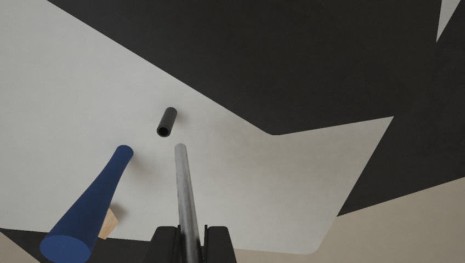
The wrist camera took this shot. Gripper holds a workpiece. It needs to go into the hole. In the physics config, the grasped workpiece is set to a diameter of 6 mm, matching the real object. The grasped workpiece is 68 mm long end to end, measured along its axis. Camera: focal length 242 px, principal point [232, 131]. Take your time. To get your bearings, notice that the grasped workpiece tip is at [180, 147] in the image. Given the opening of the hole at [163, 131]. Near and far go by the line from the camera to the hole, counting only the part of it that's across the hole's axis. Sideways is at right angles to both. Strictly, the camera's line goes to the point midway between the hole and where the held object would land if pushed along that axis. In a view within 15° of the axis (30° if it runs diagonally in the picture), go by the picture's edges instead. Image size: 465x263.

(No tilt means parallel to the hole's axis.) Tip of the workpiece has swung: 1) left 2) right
1
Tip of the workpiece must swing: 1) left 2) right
2
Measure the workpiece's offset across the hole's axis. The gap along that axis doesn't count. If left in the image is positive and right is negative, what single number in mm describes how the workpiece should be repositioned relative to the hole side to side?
+12.0 mm
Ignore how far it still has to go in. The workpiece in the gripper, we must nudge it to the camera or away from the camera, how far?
Away from the camera, 20.6 mm.
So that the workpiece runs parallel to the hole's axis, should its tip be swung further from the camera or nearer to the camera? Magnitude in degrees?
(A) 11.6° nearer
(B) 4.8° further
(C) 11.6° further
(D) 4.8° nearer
D
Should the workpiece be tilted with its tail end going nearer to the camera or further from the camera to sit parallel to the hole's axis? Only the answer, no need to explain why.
further
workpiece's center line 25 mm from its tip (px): [183, 177]
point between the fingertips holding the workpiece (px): [192, 235]
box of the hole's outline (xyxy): [158, 127, 168, 135]
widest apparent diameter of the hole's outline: 10 px
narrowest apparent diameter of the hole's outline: 9 px
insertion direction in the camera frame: [-0.06, -0.47, 0.88]
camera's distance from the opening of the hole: 17.7 cm
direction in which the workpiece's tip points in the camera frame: [-0.24, -0.44, 0.86]
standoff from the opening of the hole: 46.0 mm
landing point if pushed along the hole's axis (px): [188, 111]
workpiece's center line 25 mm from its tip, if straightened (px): [172, 179]
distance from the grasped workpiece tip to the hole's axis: 23.9 mm
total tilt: 10.3°
